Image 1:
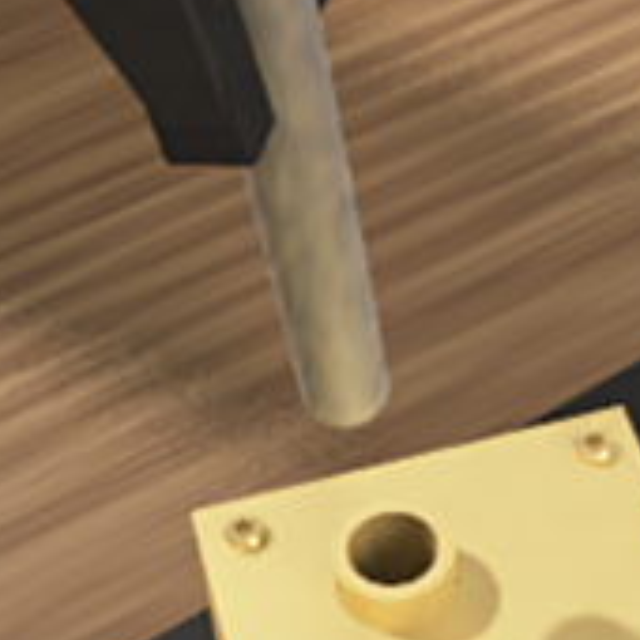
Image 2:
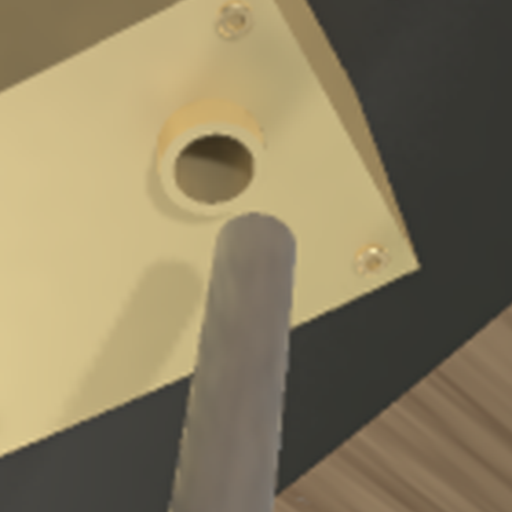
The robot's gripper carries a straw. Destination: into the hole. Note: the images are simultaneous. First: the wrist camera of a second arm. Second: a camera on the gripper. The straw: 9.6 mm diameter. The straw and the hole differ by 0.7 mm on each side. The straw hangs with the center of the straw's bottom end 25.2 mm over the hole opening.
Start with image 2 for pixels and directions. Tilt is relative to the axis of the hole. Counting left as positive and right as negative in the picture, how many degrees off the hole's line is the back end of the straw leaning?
10°
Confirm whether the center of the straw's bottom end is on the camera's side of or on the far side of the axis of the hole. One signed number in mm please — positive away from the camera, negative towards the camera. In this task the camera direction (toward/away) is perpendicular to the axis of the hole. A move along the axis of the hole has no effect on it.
-4.0
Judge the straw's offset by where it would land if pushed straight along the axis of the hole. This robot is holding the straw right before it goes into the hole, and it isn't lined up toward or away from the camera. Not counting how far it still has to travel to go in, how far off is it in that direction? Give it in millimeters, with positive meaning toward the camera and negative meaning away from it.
+4.0 mm
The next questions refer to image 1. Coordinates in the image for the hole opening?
[392, 548]
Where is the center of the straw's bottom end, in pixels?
[345, 388]
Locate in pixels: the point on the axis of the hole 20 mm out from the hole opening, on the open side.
[383, 441]
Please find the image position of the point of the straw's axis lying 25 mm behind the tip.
[317, 262]
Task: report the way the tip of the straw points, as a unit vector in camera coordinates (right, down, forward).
[0.08, 0.49, 0.87]
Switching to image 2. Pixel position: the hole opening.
[214, 169]
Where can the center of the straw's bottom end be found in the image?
[255, 247]
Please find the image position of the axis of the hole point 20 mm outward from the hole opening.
[229, 254]
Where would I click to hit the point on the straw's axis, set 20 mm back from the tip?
[242, 350]
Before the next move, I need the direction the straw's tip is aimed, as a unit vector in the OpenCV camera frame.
[0.18, -0.39, 0.90]
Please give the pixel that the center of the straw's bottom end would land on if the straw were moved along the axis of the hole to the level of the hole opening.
[233, 139]
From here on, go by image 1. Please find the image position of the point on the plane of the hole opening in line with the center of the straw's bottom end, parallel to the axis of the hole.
[359, 526]
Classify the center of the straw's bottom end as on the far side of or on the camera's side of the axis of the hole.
far side
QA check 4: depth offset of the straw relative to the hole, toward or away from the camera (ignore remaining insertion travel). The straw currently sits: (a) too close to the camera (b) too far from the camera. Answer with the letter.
b
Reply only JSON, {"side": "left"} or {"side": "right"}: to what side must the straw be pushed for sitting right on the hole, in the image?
{"side": "right"}
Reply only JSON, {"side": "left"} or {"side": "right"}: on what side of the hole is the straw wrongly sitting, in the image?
{"side": "left"}
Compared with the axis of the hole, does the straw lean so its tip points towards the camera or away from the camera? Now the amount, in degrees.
10° away
